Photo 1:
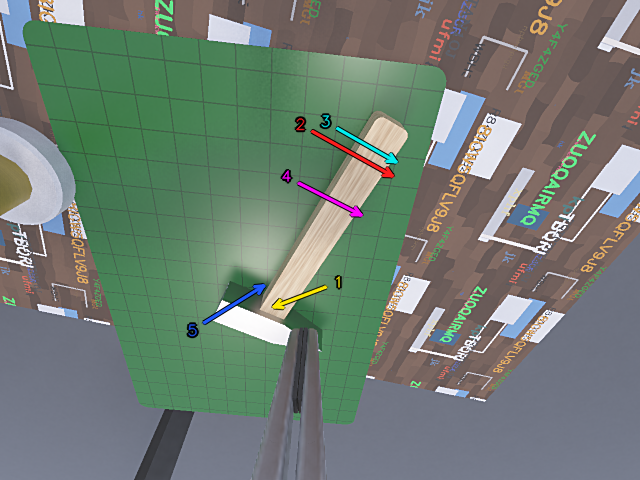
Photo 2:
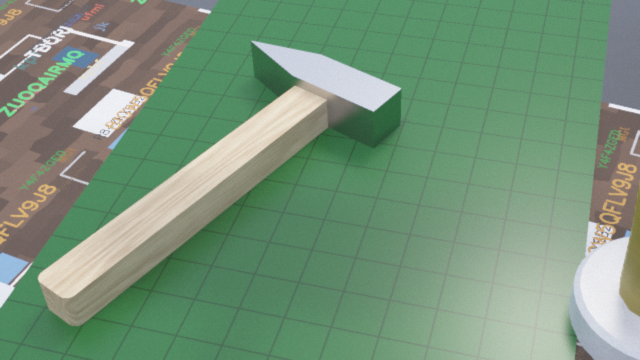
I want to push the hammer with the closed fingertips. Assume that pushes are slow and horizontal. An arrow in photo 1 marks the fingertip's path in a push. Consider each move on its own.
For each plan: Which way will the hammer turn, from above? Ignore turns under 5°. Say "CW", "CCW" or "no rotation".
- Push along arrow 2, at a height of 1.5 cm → CW
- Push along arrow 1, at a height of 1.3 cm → CCW
